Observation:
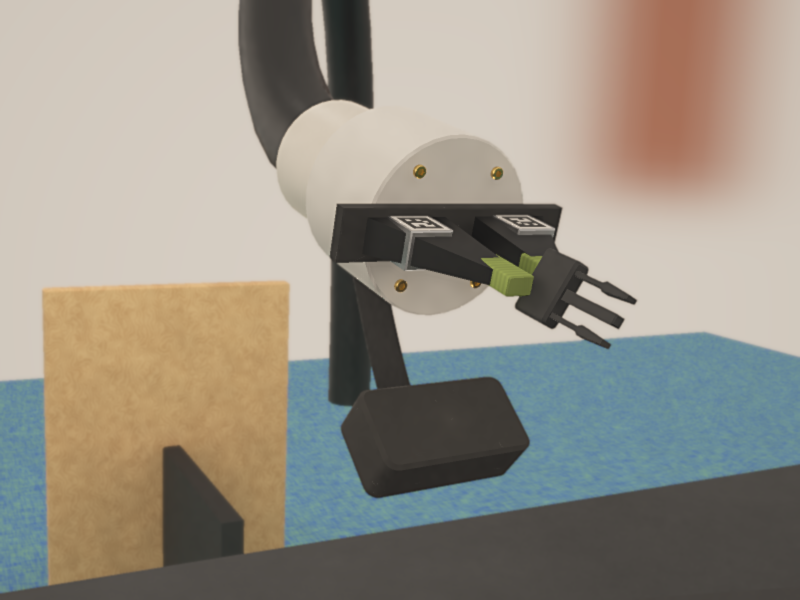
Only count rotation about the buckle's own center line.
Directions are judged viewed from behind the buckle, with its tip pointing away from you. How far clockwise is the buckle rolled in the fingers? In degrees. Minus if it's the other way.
-27

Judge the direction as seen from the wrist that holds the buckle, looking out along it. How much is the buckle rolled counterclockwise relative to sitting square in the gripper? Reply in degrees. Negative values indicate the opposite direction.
27

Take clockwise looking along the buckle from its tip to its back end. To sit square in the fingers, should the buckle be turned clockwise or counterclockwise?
counterclockwise

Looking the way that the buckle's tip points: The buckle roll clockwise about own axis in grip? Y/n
no
